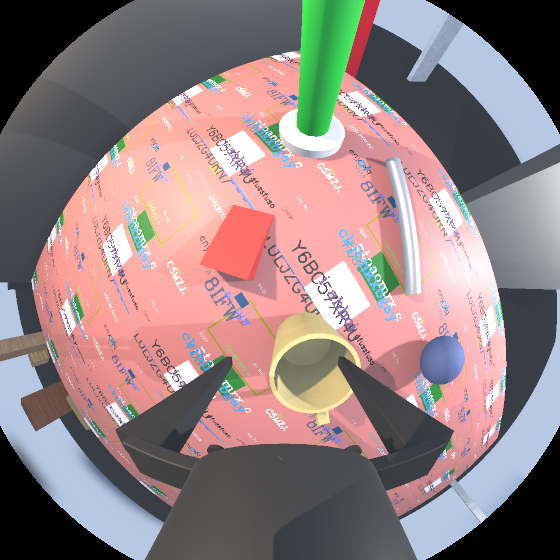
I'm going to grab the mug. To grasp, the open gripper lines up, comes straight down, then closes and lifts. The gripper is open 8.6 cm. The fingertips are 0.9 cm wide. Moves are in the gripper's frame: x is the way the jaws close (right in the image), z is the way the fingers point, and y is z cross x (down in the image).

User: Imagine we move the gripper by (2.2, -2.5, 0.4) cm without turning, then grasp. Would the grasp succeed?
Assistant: No

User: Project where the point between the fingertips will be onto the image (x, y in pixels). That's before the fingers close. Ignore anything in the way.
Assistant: (313, 331)

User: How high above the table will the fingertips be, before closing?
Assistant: 7.2 cm
